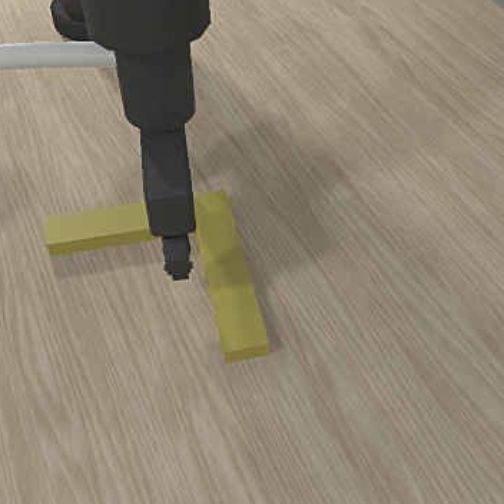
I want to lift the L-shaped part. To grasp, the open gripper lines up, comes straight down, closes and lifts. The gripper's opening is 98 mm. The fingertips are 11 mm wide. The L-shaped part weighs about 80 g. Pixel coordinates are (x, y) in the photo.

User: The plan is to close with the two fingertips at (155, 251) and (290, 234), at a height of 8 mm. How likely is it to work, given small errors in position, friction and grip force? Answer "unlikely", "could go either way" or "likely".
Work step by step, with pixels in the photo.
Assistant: Way in: clear.
The fingers overlap it by 5 mm from their tips.
Width at the pads: 28 mm
Once gripped, the pads press on it head-on.
Weight: about 80 g
Center of mass: (180, 249), 28 mm horizontally from the middle of where it's gripped
The pads can hold that.
Answer: likely
